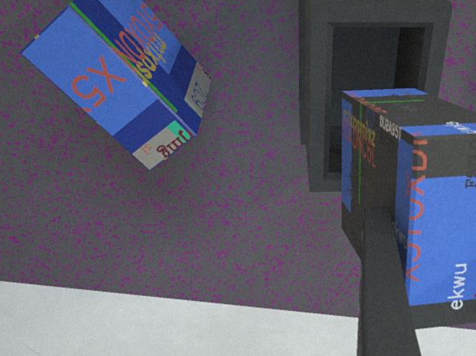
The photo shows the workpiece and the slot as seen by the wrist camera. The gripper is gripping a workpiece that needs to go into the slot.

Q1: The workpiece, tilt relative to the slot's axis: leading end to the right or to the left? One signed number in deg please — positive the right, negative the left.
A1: -11

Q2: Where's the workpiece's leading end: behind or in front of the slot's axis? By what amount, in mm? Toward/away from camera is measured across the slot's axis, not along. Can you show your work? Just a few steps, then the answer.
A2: Leading end at (375, 160), slot at (373, 108)
Gap along the axis ≈ 10.3 mm
Pushed straight in, it lands at (371, 145)
Its miss has a component of 34.9 px away from the viewer
Scale that way ≈ 2.62 px/mm
Offset = 34.9 / 2.62 = 13.3 mm
So: behind, 13.3 mm

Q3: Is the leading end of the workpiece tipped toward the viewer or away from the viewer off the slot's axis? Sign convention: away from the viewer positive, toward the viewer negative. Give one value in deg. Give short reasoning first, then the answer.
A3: Leading end at (375, 160)
50 mm back along its center line: (428, 209)
If it were straight, that would be at (401, 253)
The difference has a component of 29.4 px toward the viewer
At about 2.99 px/mm, that's 29.4 / 2.99 = 9.8 mm
Its back end leans asin(9.8 / 50) = 11° that way, so its leading end points away from the viewer
So: +11

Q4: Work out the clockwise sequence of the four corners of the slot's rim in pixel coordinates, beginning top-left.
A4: (333, 28), (426, 29), (407, 174), (328, 175)

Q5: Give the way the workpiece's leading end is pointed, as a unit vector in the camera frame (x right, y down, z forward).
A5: [-0.18, -0.40, 0.90]

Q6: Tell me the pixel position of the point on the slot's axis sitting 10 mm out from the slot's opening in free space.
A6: (377, 121)

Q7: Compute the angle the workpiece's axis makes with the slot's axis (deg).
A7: 16 degrees
